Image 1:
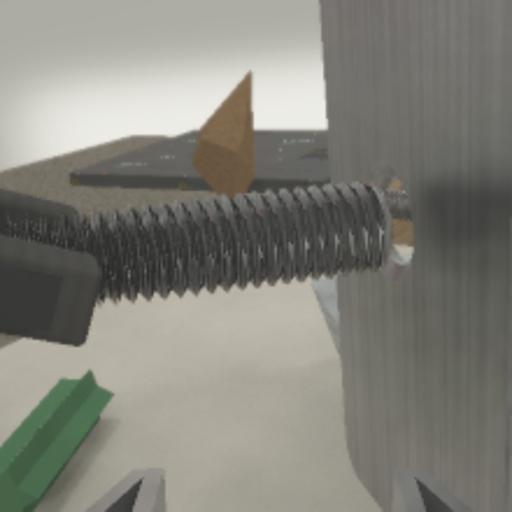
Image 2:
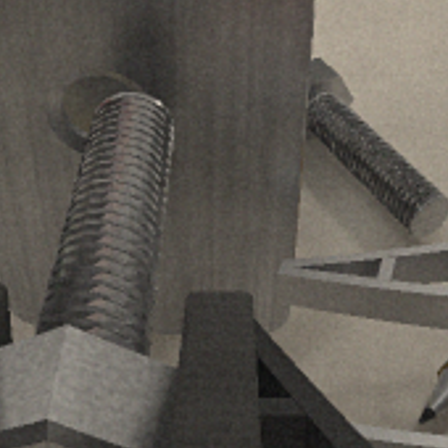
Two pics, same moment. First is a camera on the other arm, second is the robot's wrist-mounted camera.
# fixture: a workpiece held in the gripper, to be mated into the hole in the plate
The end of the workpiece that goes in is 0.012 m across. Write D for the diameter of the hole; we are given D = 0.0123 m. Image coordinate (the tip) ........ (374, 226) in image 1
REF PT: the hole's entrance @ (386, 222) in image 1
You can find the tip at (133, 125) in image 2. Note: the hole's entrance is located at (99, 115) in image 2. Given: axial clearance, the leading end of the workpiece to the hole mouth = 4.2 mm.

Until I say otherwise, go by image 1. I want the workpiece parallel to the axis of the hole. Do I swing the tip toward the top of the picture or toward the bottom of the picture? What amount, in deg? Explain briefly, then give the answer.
Tip at (374, 226)
30 mm back along its center line: (141, 253)
If it were straight, that would be at (143, 267)
The difference has a component of 14.4 px toward the top of the picture
At about 8.48 px/mm, that's 14.4 / 8.48 = 1.7 mm
Its rear end leans asin(1.7 / 30) = 3° that way, so its tip points toward the bottom of the picture
Final answer: Up, 3 degrees

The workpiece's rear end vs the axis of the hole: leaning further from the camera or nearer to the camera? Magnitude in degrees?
Nearer, 1 degree

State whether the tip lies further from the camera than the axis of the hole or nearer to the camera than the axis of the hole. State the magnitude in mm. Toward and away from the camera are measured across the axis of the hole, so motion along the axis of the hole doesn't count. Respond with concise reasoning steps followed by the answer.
Image 1: tip at (374, 226), hole at (386, 222)
Image 2: tip at (133, 125), hole at (99, 115)
Let g be the gap along the axis, d the offset away from image 1's camera, and s the offset downward in image 1
s ≈ 0.3 mm
In image 1 it looks 1.5 mm out along the axis: 0.92 g + 0.4 d = 1.5
In image 2 it looks 5.1 mm across the axis (right is positive): -0.85 d + 0.53 s = 5.1
Solving: g = 4.2 mm, d = -5.8 mm
Final answer: Nearer, 5.8 mm
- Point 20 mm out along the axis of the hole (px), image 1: (245, 246)
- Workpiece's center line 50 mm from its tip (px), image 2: (80, 409)
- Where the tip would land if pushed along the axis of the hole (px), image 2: (136, 108)
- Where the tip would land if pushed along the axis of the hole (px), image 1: (404, 221)
